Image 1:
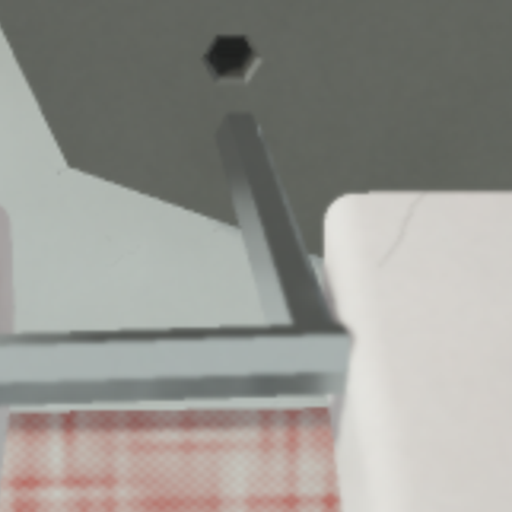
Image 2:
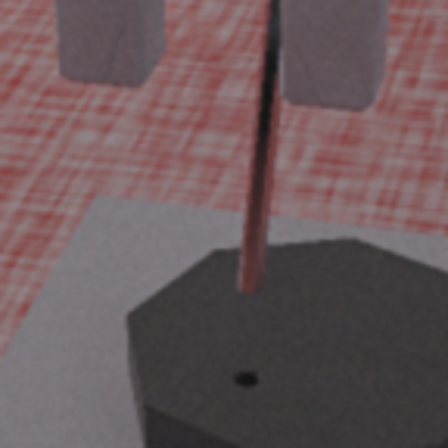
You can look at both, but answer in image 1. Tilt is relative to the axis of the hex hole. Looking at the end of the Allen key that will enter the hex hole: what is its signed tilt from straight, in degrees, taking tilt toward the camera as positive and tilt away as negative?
-11°
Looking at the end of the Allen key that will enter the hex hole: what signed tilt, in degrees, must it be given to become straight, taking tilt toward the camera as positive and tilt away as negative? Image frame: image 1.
11°
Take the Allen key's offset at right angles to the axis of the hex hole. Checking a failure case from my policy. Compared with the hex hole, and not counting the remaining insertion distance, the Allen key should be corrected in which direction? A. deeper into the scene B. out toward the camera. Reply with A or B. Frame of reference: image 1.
A
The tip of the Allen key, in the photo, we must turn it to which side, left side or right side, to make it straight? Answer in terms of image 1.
right
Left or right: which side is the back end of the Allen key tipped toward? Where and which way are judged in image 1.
Right
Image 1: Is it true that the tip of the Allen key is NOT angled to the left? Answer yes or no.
no
